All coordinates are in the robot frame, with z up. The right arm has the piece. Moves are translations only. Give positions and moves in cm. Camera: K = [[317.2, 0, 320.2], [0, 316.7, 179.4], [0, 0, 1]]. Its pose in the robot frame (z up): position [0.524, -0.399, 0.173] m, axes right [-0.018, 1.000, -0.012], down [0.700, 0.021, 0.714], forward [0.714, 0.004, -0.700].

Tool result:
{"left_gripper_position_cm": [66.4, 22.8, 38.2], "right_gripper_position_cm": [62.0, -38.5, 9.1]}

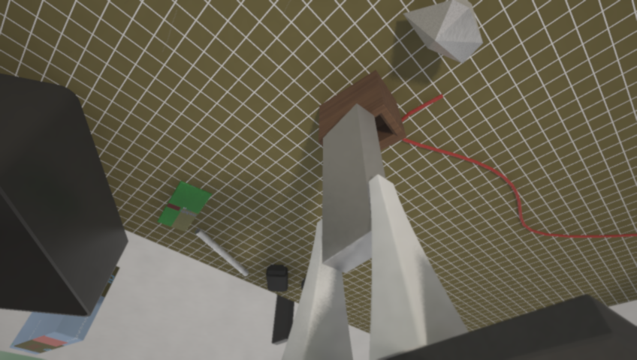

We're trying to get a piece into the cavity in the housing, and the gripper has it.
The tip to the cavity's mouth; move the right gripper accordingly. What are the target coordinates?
[63.1, -37.6, 8.8]

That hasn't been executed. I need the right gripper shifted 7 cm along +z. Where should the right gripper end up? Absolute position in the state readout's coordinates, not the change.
[62.0, -38.5, 16.1]
